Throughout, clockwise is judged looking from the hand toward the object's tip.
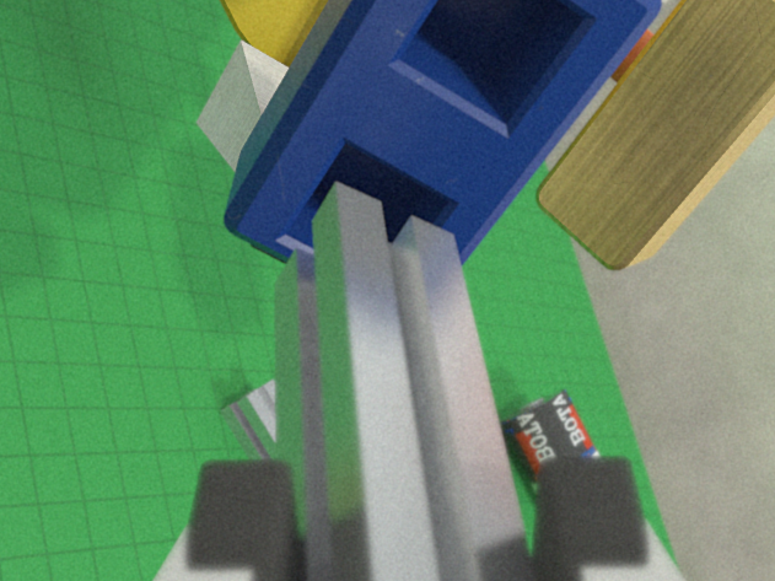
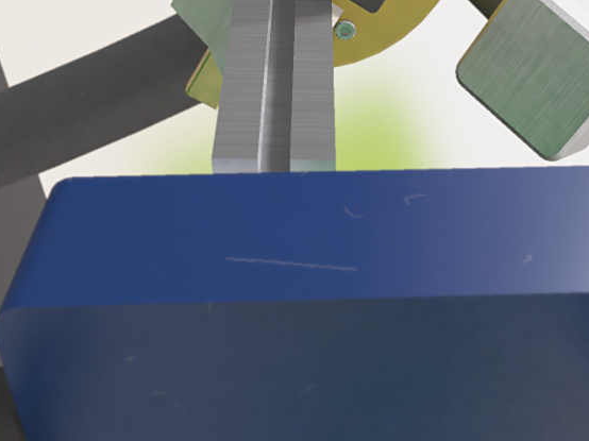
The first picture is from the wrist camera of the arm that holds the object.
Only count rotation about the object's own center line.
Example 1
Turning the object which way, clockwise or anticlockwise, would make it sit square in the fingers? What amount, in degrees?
31° anticlockwise
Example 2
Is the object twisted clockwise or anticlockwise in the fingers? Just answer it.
Clockwise
